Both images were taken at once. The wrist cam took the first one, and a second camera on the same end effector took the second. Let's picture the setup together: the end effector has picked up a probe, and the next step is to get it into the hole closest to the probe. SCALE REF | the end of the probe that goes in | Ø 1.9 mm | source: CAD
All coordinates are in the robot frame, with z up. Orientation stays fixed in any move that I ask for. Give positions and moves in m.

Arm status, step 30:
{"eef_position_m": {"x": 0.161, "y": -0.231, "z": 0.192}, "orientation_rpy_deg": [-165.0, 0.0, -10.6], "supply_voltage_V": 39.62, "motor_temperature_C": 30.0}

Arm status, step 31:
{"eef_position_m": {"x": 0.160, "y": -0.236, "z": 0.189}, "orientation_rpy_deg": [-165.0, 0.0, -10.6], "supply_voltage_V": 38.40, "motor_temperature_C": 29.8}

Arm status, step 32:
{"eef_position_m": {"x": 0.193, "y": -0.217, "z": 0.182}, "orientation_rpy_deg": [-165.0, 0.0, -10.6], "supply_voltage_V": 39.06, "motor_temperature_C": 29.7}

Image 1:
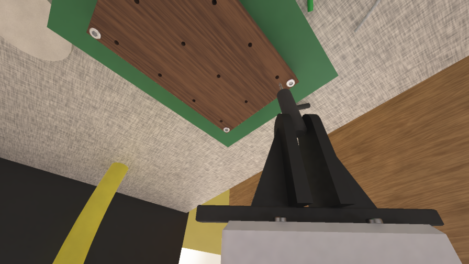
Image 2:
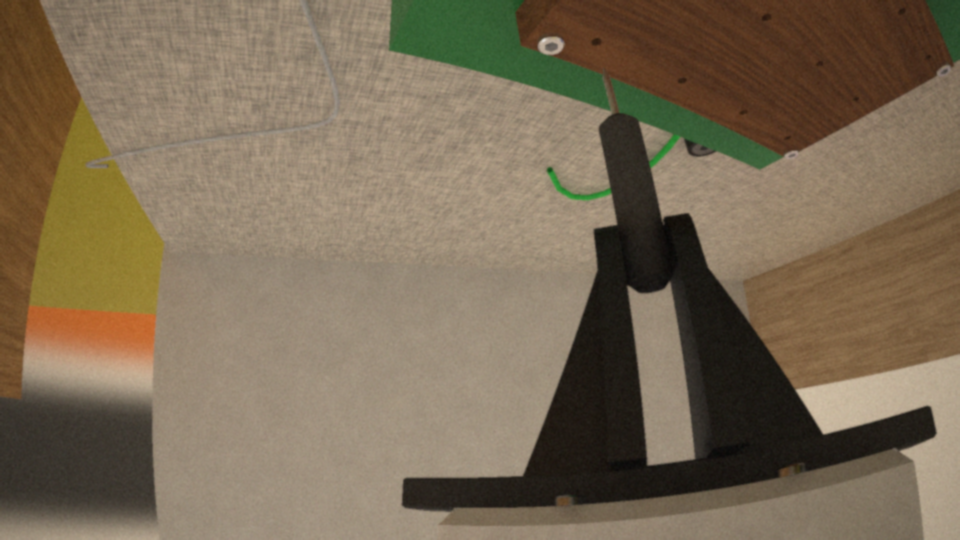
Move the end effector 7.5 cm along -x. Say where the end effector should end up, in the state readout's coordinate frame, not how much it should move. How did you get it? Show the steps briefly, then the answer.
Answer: Now at {"x": 0.193, "y": -0.217, "z": 0.182}
Move by {"x": -0.075, "y": 0.000, "z": 0.000}
x: 0.193 - 0.075 = 0.118
y: -0.217 + 0.000 = -0.217
z: 0.182 + 0.000 = 0.182
=> {"x": 0.118, "y": -0.217, "z": 0.182}
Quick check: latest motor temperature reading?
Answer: 29.7 C
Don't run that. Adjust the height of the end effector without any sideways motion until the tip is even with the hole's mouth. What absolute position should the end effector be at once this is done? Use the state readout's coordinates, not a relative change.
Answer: {"x": 0.193, "y": -0.217, "z": 0.173}
